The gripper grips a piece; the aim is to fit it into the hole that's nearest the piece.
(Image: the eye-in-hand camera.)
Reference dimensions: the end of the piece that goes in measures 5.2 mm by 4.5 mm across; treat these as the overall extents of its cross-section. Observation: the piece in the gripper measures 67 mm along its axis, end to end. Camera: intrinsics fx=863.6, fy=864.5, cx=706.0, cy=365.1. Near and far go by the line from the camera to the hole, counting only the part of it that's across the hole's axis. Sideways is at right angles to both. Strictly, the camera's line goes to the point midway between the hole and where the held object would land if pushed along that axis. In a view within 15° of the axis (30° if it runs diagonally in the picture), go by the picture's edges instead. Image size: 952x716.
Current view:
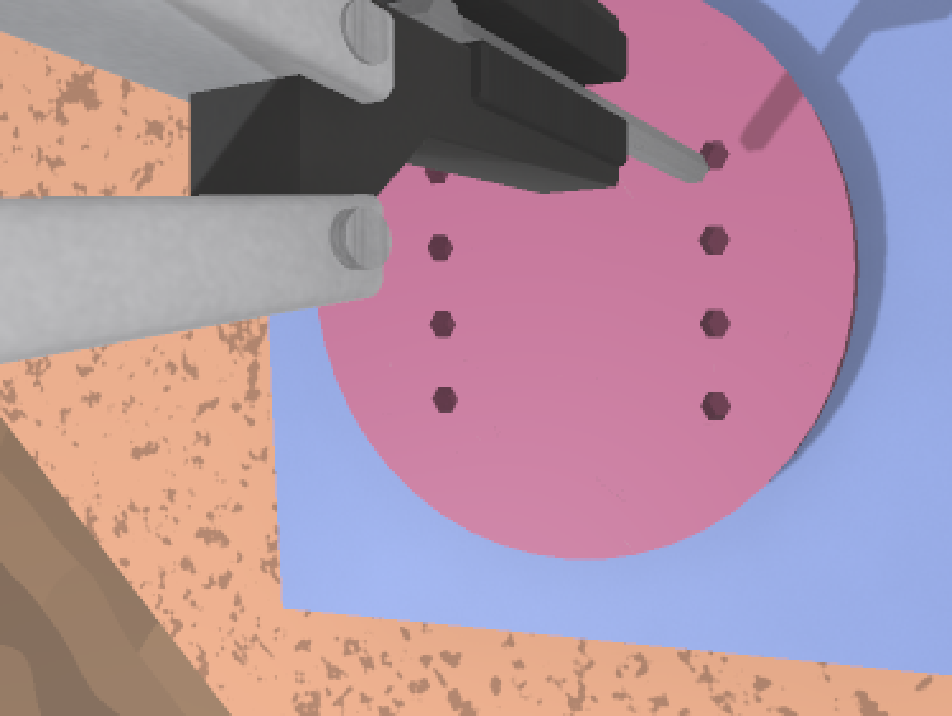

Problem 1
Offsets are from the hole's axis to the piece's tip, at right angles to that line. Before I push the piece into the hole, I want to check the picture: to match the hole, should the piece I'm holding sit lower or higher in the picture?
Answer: higher
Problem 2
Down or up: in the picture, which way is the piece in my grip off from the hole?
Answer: down
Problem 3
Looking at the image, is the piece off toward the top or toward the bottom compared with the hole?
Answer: It's off toward the bottom of the image.
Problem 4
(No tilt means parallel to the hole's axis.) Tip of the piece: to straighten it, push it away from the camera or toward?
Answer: Away
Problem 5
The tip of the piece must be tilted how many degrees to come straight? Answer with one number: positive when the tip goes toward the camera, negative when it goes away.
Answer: -8°
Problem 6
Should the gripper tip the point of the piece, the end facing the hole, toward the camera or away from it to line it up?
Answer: Away from it
